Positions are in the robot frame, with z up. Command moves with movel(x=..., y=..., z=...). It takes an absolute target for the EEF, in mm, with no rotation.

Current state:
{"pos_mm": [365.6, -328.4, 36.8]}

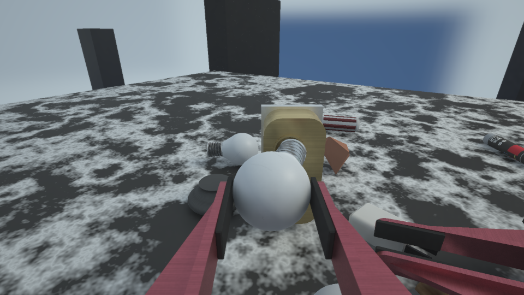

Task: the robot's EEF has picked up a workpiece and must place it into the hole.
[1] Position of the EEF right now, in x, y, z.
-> [365.6, -328.4, 36.8]
